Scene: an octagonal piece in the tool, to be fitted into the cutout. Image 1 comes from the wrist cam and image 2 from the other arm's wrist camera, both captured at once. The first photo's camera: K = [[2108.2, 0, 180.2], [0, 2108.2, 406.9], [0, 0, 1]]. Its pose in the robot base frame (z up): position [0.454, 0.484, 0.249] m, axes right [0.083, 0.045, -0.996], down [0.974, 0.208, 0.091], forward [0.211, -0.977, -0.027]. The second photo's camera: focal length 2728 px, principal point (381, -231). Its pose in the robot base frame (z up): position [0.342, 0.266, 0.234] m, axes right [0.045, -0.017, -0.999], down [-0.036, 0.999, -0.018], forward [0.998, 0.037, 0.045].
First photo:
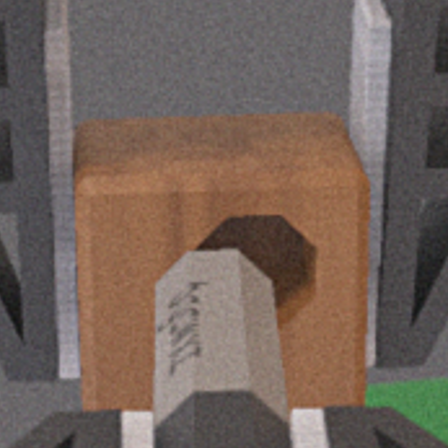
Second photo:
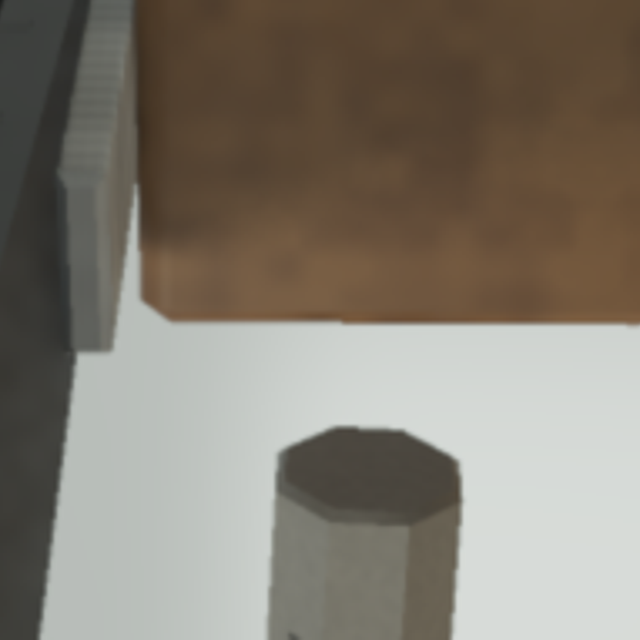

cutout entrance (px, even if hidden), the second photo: (457, 255)
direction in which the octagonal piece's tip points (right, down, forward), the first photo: [-0.01, -0.42, 0.91]
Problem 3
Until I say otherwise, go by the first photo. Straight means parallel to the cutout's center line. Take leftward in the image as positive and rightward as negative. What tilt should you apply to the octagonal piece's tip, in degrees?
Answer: 3°
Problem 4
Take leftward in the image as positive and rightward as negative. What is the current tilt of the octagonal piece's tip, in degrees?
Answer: -3°
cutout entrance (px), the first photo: (254, 274)
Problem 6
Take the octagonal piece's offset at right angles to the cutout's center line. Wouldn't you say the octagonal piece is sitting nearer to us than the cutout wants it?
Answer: Yes
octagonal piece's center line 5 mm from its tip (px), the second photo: (363, 553)
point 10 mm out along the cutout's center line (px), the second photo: (453, 429)
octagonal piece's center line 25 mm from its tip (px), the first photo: (220, 427)
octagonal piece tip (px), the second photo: (369, 467)
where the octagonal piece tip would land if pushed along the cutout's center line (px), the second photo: (371, 270)
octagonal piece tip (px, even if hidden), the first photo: (213, 302)
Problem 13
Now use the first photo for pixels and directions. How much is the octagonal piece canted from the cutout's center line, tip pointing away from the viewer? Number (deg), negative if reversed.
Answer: +1
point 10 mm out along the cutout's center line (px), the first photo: (264, 315)
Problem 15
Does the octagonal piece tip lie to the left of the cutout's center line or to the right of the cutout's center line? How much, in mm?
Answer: left, 4.0 mm
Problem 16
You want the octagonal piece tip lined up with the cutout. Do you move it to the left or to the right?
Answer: right
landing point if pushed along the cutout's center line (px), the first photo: (204, 256)
